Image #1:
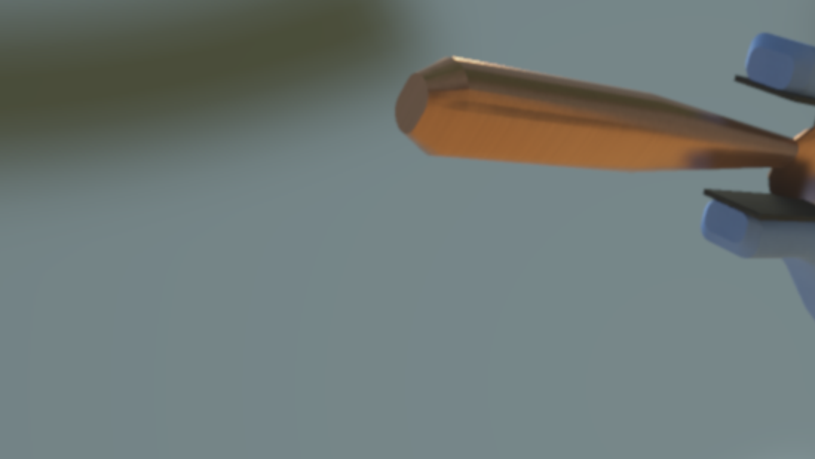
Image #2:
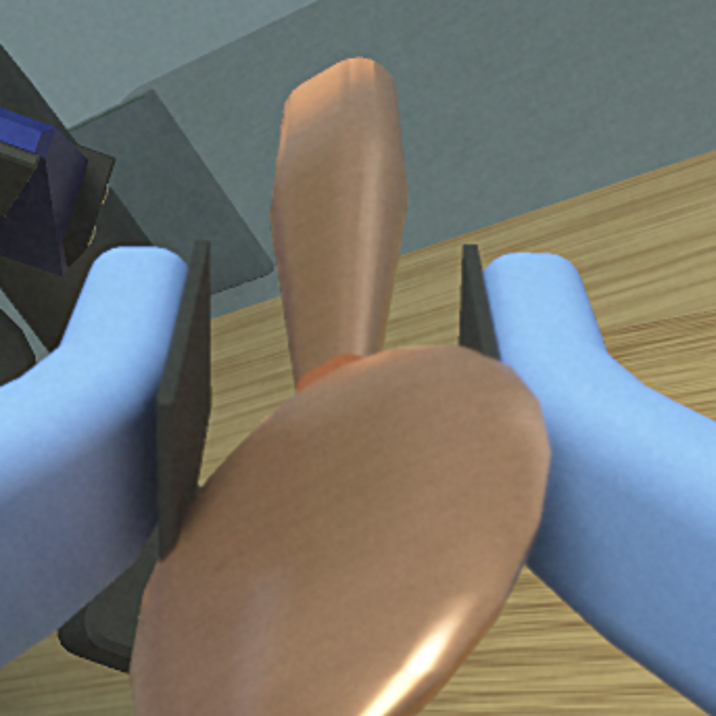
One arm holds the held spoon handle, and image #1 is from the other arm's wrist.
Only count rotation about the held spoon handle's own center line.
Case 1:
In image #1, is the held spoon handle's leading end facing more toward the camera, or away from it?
toward
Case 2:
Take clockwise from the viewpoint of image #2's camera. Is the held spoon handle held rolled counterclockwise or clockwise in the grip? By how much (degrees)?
32° counterclockwise
